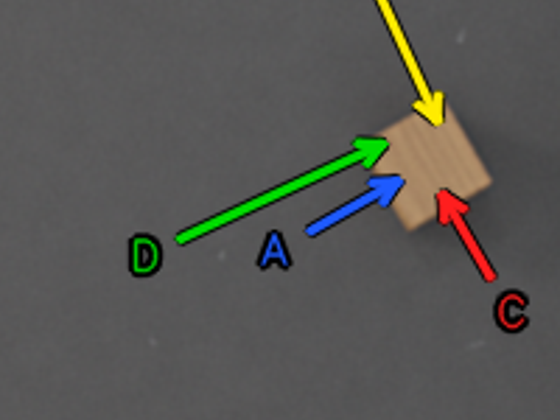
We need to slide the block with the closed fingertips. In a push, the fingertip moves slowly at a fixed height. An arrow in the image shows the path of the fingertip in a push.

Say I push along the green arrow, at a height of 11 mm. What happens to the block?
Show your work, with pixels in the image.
The push goes from (180, 238) to (382, 144).
In the image, it goes mostly right.
The center of mass is at (425, 166).
The push's line passes above the center of mass.
Pushing right, above the center of mass, turns it clockwise.
Answer: It slides, and turns clockwise by about 30° (seen from above).
